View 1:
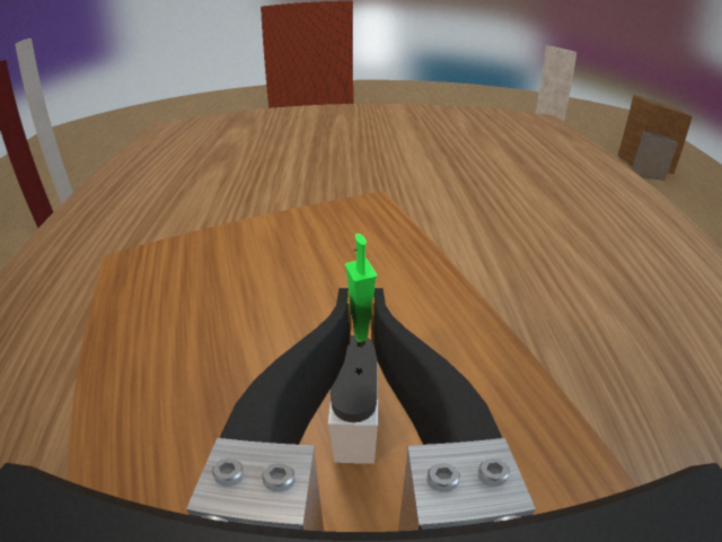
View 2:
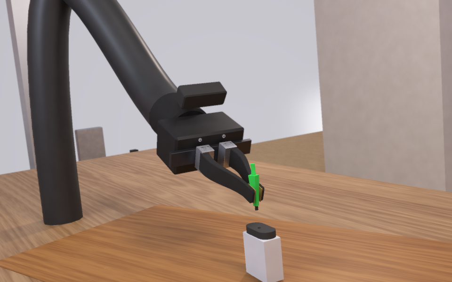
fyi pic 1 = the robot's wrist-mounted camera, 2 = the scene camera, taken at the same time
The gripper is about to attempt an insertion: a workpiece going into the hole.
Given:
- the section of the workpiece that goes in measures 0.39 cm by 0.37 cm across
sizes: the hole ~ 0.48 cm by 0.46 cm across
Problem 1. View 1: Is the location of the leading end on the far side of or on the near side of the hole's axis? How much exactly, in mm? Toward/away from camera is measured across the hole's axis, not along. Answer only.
Near side, 1.0 mm

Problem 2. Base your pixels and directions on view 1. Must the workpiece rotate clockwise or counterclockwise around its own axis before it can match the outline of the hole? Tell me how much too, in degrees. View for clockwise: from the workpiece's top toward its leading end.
Hard to tell from this view: probably between 31° clockwise and 8° counterclockwise. I'd look again from closer, or from another side.

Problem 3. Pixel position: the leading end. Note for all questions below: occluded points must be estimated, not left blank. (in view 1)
(360,344)

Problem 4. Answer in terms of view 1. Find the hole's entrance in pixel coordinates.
(359,371)

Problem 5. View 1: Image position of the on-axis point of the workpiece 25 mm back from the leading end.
(360,302)

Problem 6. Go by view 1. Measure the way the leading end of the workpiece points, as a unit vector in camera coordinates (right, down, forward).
[0.00, 0.77, 0.64]

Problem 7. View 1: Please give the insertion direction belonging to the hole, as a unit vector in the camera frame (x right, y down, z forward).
[0.00, 0.77, 0.64]

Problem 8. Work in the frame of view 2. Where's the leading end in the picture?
(256,210)

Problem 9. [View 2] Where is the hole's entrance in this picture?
(259,227)

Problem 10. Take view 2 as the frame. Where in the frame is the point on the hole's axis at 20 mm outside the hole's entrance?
(257,210)

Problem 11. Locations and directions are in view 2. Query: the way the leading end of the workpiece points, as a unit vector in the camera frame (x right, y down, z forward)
[0.09, 0.99, 0.13]

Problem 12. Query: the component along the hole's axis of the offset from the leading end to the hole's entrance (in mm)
20.7 mm

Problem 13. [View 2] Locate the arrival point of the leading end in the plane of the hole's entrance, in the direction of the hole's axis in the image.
(258,227)

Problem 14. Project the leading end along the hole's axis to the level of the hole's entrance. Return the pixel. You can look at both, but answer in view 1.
(360,372)

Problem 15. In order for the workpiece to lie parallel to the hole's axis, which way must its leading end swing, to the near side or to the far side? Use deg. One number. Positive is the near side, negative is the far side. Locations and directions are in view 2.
0
